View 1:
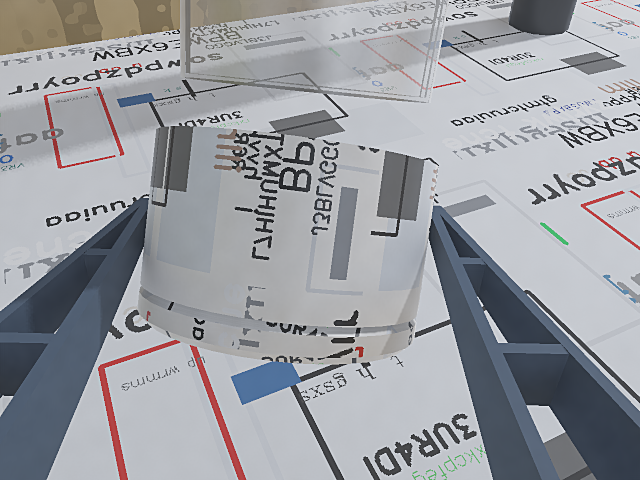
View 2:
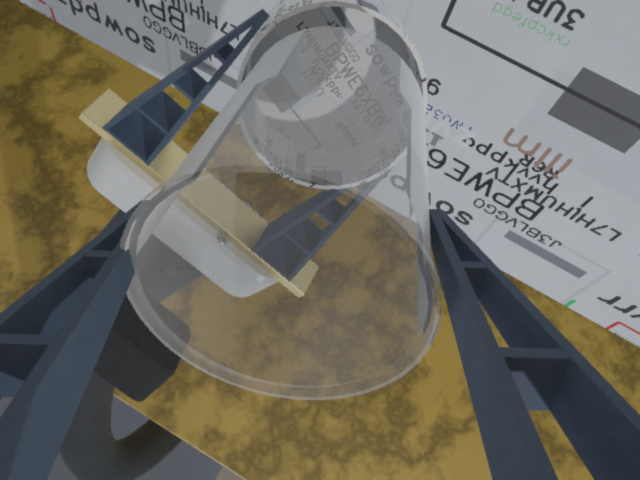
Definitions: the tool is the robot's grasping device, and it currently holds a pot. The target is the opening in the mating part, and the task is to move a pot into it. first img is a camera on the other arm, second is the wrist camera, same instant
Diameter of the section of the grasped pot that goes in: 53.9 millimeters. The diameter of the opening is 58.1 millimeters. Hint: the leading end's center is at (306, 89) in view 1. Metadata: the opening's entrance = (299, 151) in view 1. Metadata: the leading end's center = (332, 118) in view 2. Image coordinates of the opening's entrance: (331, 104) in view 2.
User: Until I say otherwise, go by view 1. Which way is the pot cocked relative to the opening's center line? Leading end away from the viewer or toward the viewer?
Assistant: away
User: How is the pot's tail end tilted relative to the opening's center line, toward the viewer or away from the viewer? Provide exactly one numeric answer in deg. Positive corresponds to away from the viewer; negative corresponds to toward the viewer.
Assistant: -12
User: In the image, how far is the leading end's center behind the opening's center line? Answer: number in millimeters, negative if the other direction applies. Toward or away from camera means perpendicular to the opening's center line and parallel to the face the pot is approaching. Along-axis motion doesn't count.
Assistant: 0.2
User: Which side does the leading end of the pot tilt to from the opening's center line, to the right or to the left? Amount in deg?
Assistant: right, 2 degrees
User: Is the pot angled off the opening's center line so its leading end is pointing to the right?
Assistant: yes
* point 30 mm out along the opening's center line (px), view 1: (316, 13)
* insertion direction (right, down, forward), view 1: [-0.13, 0.99, 0.07]
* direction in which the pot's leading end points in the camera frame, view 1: [-0.10, 0.96, 0.27]
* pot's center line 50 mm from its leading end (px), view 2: (301, 220)
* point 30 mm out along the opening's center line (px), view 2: (333, 140)
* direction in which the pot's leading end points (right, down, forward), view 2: [0.16, -0.63, 0.76]
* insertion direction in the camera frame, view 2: [0.00, -0.54, 0.84]
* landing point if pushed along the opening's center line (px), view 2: (331, 103)
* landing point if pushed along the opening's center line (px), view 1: (298, 151)
